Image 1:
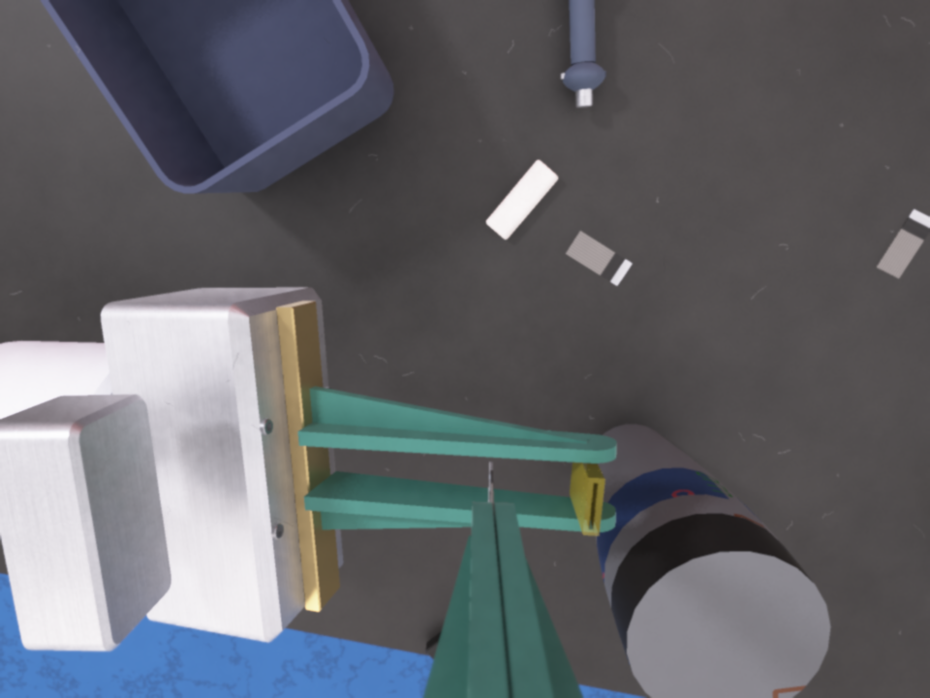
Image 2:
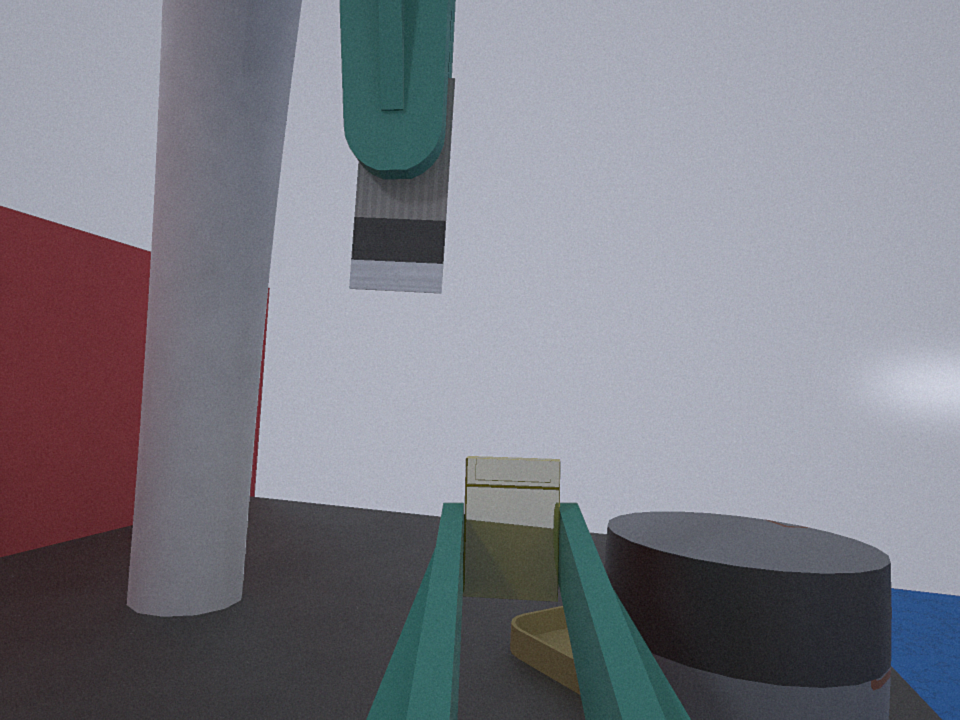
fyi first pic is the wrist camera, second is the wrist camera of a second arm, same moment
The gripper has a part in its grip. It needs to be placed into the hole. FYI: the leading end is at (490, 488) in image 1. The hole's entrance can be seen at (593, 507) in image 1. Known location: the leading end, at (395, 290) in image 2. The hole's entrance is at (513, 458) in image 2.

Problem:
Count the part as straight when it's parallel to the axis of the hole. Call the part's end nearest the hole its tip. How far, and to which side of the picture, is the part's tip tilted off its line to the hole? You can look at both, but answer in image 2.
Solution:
2° to the left
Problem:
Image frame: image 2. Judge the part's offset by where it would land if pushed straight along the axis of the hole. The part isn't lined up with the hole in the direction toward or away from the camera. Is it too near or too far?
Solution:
Too near
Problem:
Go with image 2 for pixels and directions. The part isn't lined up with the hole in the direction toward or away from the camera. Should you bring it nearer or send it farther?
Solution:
Farther
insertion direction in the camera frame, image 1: [0.01, -0.22, 0.97]
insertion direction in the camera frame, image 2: [-0.03, 1.00, -0.06]
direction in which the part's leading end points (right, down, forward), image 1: [0.02, -0.26, 0.97]
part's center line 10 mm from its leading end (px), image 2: (400, 219)
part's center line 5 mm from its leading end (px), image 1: (490, 499)
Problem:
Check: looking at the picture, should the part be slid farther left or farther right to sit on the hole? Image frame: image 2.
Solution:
Farther right
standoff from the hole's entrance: 25.1 mm
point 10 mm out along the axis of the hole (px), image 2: (514, 402)
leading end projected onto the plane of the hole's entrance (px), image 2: (389, 474)
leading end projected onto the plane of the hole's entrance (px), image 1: (487, 445)
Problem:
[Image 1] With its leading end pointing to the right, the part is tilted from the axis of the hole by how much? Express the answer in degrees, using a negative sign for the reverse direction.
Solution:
1
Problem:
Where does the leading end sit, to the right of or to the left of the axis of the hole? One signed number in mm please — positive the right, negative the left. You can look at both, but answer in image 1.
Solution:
-23.1
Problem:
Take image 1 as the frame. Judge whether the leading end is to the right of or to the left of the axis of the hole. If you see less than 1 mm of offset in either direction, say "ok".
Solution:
left
